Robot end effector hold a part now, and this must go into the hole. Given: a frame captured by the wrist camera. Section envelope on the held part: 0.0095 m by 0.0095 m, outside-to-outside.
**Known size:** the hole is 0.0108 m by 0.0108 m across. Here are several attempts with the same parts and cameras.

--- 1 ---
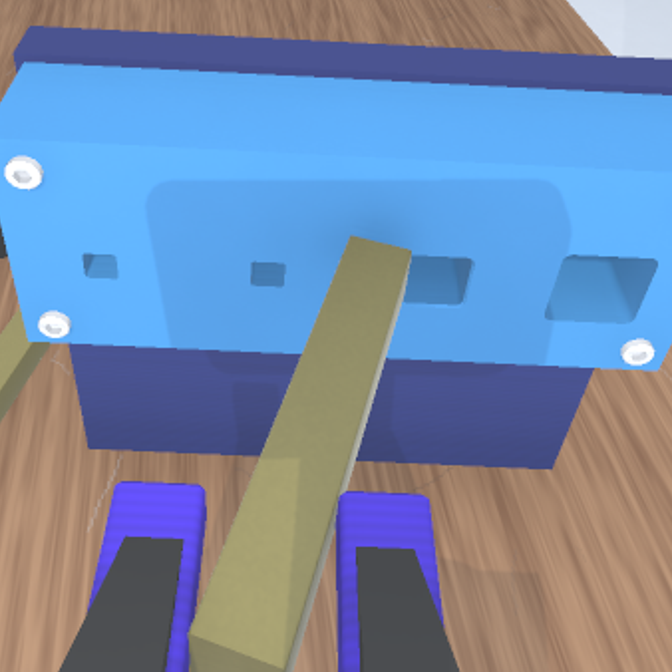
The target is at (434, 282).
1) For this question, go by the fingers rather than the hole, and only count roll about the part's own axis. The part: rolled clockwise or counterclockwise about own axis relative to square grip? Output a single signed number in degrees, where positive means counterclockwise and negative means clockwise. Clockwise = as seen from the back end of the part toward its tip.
0
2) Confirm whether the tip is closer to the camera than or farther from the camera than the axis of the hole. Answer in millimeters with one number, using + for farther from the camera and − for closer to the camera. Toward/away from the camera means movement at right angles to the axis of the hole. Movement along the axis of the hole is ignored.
-9.2
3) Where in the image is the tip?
(377, 265)
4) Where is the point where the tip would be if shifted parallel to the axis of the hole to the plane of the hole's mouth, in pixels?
(375, 246)

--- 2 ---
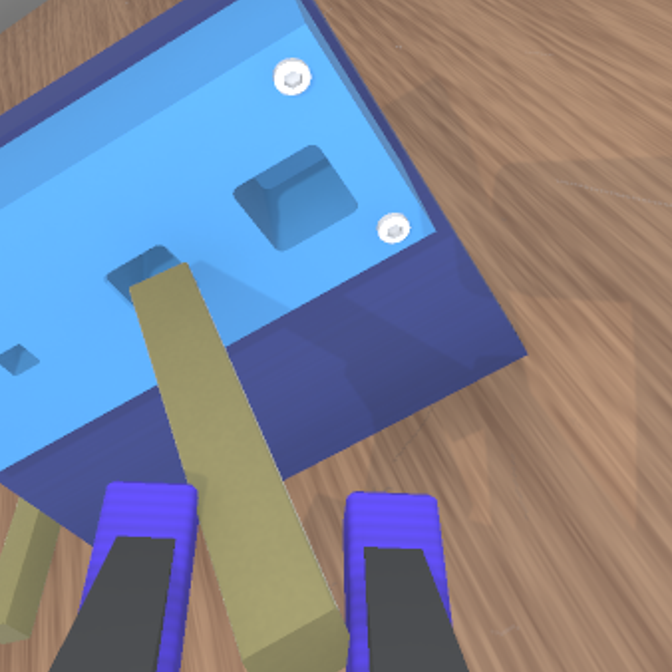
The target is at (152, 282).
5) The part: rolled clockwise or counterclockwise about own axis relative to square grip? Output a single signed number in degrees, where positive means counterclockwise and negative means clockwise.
19
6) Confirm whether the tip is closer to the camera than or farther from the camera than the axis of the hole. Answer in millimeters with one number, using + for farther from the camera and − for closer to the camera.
-1.2
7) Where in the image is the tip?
(168, 297)
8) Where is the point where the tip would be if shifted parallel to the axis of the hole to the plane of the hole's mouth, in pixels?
(167, 276)

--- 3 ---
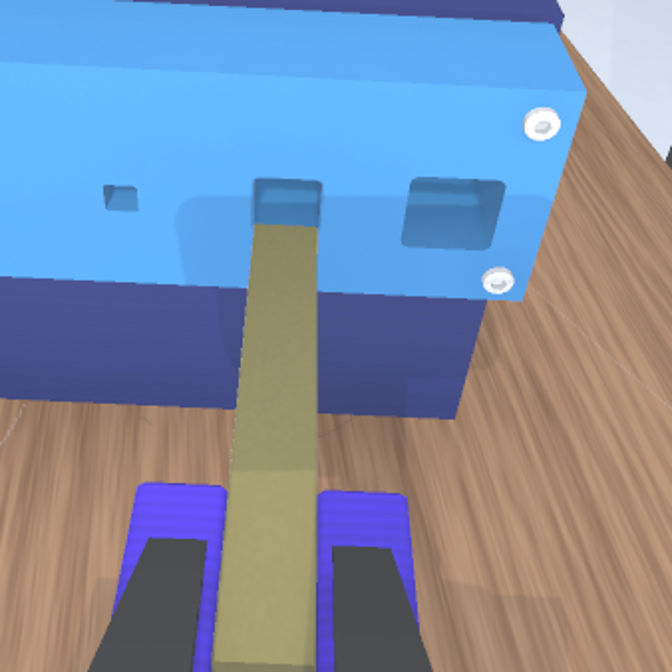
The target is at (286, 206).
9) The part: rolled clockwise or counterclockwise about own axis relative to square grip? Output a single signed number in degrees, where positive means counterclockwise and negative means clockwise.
0
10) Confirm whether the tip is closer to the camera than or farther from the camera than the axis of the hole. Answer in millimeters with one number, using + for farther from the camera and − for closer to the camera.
0.0
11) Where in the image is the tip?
(284, 248)
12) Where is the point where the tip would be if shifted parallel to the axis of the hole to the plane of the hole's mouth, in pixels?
(286, 206)

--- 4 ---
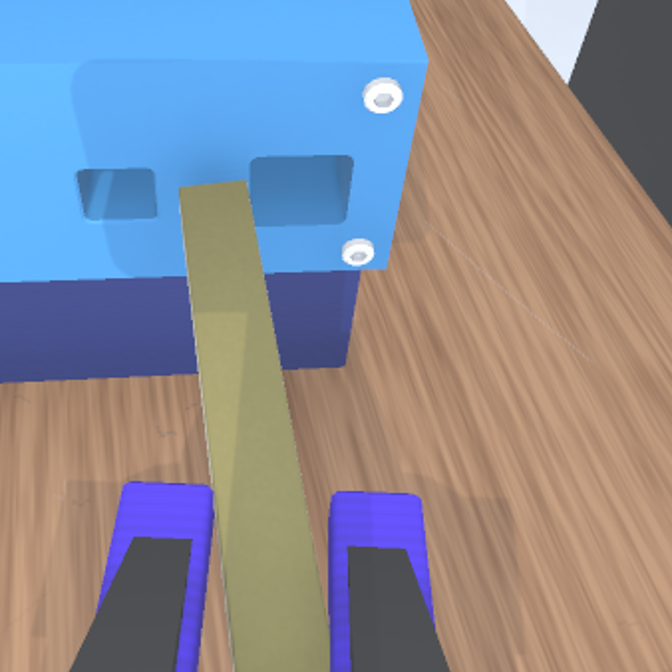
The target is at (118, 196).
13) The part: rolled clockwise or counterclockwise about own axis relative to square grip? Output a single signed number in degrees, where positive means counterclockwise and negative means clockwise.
-2
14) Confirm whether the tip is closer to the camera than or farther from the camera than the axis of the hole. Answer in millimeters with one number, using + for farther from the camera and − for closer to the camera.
-3.5
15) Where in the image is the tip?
(213, 203)
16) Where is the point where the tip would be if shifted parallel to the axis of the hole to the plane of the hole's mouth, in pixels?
(213, 184)

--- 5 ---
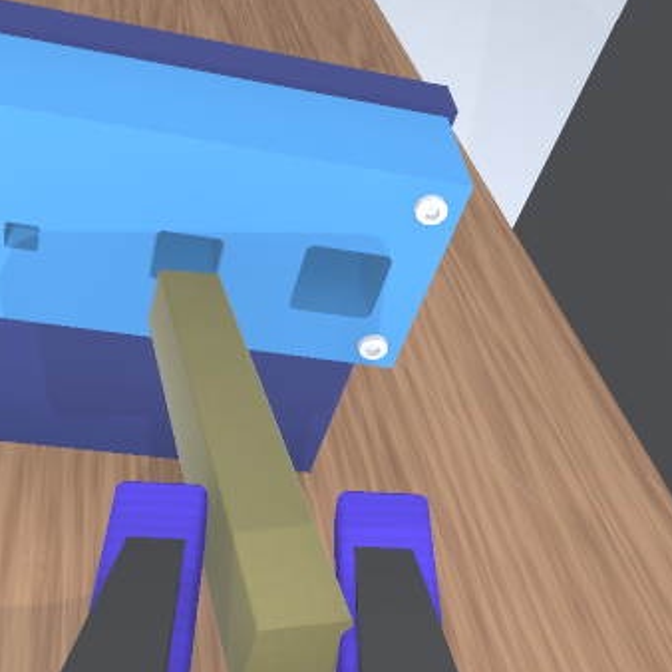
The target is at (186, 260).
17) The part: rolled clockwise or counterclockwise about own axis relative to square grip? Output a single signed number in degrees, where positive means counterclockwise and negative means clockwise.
-13
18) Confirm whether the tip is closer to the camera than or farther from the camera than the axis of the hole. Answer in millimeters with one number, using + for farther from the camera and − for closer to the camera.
-2.4
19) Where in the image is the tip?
(183, 297)
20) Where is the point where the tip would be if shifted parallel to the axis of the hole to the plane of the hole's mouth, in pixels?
(188, 250)
